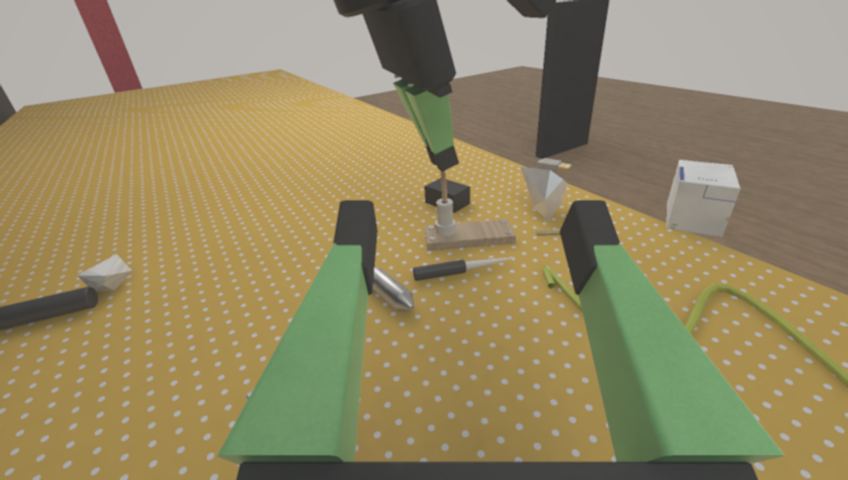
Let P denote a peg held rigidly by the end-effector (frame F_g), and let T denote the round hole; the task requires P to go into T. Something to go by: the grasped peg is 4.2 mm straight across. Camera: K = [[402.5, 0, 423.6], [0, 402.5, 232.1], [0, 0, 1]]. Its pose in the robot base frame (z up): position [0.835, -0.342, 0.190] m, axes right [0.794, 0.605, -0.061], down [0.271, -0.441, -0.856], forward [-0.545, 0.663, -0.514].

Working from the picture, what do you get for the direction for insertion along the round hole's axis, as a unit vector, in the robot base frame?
[0.00, 0.00, -1.00]

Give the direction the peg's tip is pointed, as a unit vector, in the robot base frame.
[0.06, -0.05, -1.00]
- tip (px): (444, 201)
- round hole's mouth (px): (444, 201)
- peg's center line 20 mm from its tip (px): (443, 178)
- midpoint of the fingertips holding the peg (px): (444, 162)
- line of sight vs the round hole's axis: 63°
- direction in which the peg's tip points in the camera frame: [0.08, 0.89, 0.45]

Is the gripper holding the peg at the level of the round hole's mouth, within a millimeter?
yes
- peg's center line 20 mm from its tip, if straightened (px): (444, 179)
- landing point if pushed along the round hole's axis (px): (444, 201)
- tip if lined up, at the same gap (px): (444, 201)
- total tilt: 5°
